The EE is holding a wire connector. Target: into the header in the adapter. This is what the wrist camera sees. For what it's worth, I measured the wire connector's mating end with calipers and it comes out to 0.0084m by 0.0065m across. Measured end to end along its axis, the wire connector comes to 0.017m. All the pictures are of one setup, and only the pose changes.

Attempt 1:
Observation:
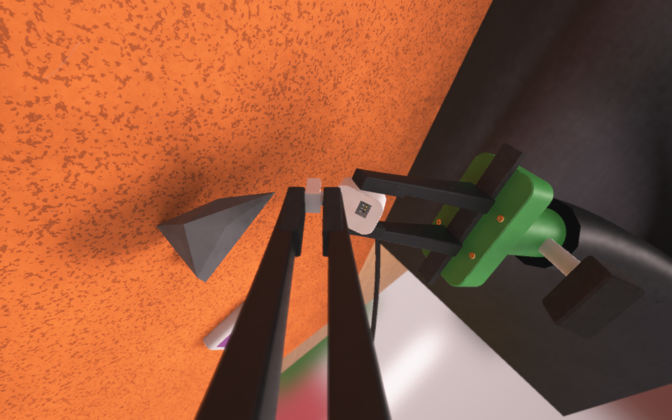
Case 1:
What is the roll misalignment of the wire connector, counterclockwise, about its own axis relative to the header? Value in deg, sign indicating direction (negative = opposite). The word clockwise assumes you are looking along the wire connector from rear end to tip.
19.0
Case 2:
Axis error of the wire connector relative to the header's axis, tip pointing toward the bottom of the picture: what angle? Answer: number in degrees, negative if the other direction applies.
-9.6
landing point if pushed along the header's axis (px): (326, 172)
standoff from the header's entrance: 22.2 mm

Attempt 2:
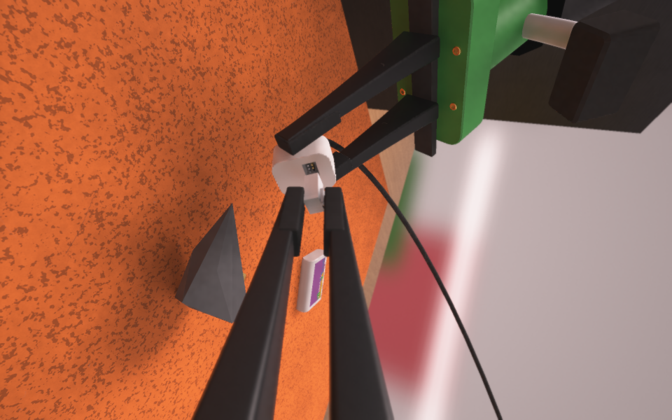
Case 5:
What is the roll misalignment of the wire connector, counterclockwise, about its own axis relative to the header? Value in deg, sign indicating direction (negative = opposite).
2.2
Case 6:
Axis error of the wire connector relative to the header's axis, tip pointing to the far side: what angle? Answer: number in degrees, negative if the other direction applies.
-3.1
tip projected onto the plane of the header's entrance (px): (313, 170)
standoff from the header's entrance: 6.7 mm

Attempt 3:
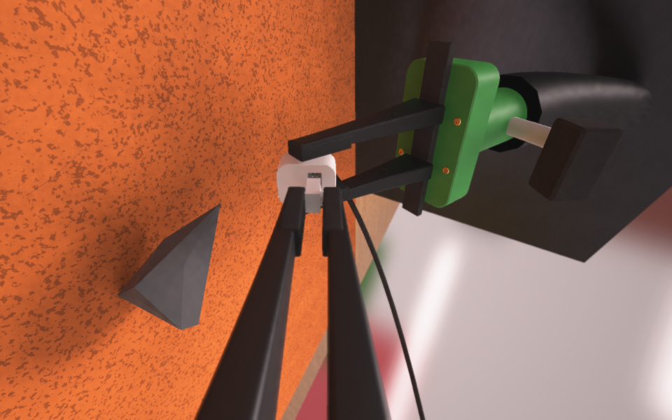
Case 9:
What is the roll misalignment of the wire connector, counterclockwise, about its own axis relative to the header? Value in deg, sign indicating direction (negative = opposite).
0.0
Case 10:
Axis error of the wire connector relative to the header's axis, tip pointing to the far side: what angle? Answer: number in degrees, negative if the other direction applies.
0.0
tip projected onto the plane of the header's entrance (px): (314, 180)
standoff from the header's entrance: 4.9 mm

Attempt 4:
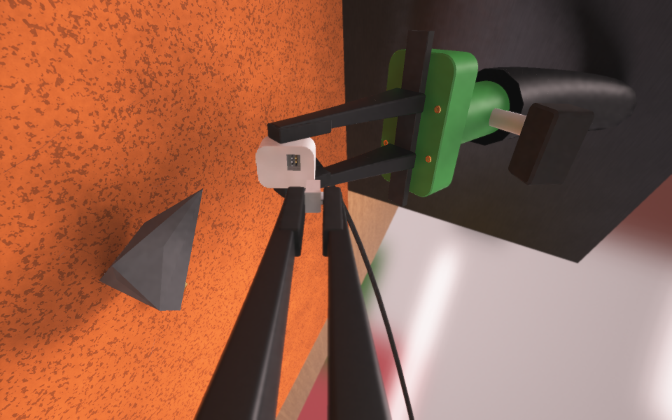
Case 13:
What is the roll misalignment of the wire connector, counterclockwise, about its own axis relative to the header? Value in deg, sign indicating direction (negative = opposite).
0.0
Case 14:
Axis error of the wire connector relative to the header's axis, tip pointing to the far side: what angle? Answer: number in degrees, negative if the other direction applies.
3.8
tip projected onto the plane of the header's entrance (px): (314, 176)
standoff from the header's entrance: 12.0 mm

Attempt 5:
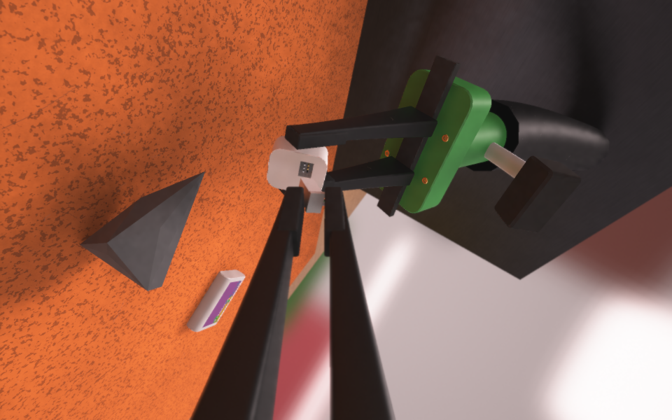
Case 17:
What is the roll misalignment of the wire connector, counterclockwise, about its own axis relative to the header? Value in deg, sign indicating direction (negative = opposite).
-2.9
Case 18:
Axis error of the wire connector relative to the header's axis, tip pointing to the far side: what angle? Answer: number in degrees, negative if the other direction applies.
6.7
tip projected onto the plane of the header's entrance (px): (306, 172)
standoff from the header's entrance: 12.6 mm
